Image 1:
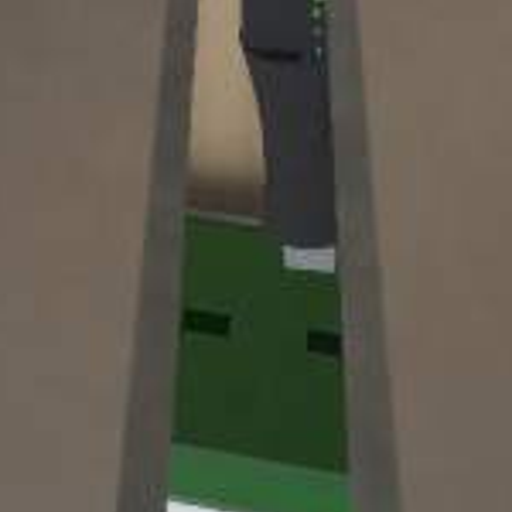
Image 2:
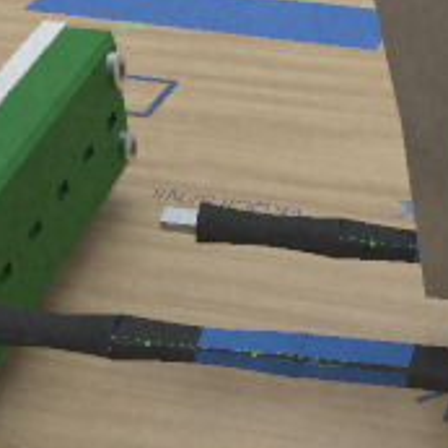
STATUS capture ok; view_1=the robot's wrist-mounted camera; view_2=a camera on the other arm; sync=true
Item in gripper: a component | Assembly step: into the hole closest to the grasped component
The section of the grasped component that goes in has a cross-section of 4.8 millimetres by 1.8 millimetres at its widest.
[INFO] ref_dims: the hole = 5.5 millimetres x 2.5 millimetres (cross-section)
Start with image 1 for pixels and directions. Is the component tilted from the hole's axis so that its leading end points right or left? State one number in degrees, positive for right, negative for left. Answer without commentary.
5

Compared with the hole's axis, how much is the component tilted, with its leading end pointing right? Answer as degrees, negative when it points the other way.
5

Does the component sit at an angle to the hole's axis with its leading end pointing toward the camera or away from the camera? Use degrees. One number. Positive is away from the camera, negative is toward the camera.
-5

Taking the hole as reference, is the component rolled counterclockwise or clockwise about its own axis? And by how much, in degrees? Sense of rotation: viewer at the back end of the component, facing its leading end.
counterclockwise, 1°

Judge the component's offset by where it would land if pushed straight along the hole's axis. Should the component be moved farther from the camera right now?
Yes

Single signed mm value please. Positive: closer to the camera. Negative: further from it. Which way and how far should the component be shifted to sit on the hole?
-3.2

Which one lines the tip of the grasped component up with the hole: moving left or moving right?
right

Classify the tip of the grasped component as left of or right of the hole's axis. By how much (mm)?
left, 2.7 mm
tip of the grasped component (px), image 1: (311, 261)
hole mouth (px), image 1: (331, 342)
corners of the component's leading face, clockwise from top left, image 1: (288, 251), (337, 255), (335, 272), (286, 267)
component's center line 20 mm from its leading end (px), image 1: (299, 121)
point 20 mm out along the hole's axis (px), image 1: (339, 247)
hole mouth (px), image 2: (35, 231)
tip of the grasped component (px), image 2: (162, 218)
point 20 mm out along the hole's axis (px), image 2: (146, 242)
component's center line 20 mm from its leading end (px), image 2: (278, 231)
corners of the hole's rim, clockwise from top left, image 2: (39, 217), (42, 230), (31, 246), (28, 233)
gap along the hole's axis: 22.5 mm
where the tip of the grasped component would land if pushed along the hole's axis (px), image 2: (36, 207)
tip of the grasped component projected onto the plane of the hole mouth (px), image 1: (305, 370)
